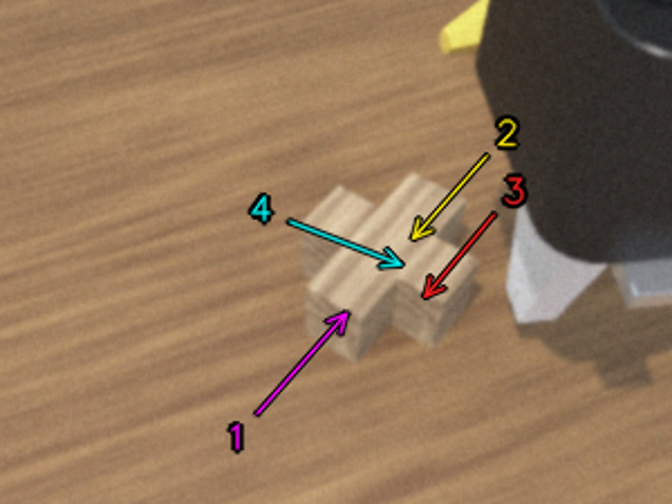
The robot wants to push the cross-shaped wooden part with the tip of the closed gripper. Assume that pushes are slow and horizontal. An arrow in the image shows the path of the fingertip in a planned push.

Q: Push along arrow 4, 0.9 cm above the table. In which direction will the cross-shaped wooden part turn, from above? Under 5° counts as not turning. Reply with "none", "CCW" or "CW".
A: CW
